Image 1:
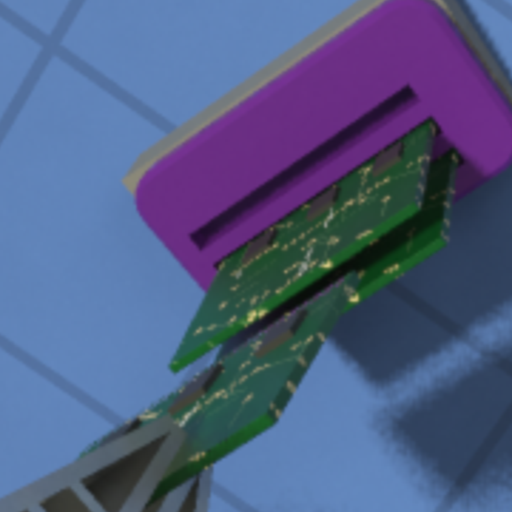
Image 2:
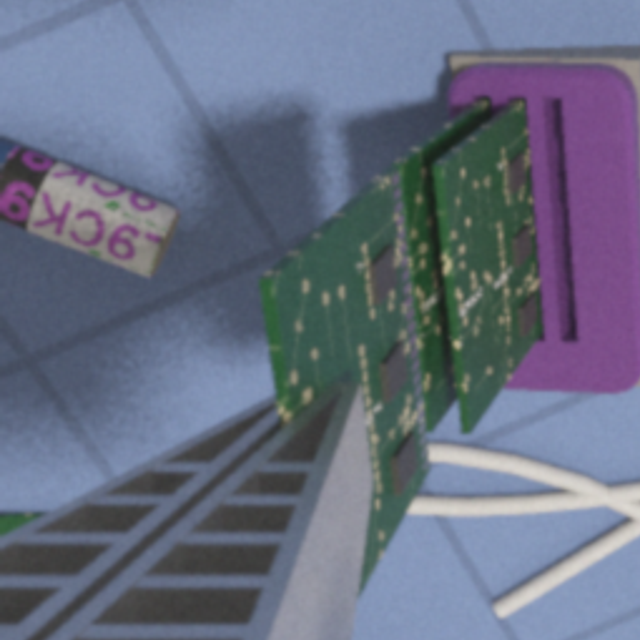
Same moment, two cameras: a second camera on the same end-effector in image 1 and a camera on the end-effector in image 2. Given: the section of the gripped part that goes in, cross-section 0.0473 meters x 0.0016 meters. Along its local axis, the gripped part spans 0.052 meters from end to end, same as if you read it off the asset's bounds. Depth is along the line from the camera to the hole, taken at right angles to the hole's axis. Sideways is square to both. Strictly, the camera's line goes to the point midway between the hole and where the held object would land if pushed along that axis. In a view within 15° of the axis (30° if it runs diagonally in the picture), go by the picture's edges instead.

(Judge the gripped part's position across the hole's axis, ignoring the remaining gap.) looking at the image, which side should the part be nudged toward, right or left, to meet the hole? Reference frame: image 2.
right

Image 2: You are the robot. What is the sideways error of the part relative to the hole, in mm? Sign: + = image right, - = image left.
-4 mm

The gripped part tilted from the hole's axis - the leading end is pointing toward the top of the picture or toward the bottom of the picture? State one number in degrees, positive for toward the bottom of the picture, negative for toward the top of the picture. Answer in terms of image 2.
2
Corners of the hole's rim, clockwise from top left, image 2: [542, 97], [561, 97], [578, 342], [560, 341]
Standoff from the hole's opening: 70 mm
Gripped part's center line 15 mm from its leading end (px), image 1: [191, 404]
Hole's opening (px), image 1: [302, 169]

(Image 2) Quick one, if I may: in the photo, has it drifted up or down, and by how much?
Up, 6 mm
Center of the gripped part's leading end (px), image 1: [221, 364]
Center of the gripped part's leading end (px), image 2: [410, 324]
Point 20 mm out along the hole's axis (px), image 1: [287, 203]

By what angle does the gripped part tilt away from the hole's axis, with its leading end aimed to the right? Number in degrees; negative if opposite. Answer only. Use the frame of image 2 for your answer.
-5

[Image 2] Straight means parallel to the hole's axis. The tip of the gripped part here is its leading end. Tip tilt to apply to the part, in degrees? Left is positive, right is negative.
-5°
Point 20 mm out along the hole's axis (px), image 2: [533, 256]
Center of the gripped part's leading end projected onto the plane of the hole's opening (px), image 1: [290, 207]
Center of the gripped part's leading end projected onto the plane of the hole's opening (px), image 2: [536, 192]
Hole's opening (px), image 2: [561, 224]
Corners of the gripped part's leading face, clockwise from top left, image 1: [90, 444], [351, 271], [359, 281], [97, 453]

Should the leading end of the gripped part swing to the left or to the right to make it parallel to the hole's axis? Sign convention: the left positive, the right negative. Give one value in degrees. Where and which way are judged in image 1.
5

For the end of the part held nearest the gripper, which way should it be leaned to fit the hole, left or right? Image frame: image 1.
right
